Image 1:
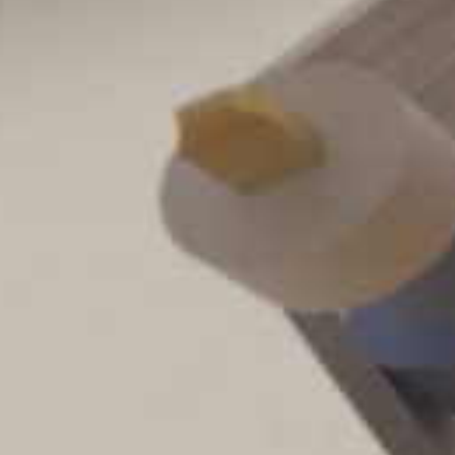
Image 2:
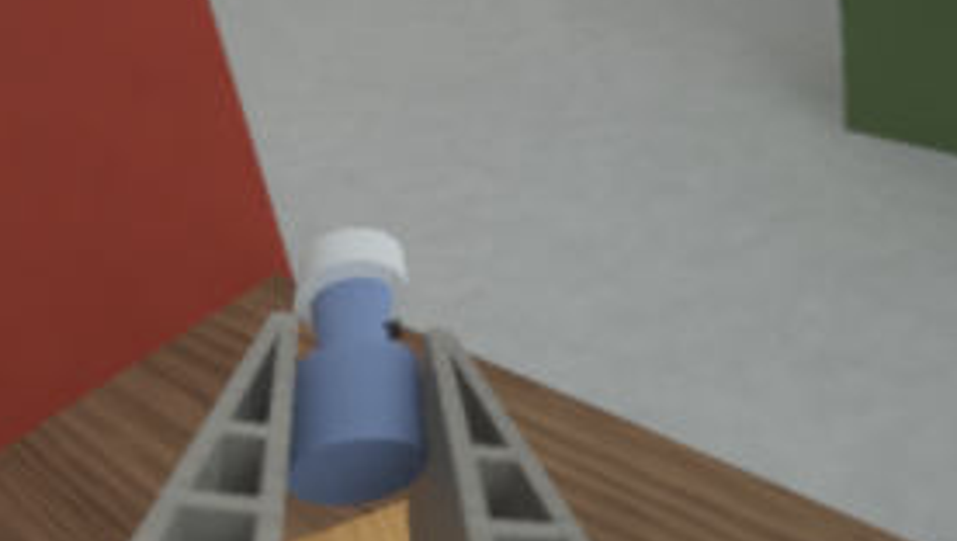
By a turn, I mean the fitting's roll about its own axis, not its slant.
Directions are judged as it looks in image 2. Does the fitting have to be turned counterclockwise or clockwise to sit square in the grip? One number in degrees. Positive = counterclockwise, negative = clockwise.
-20
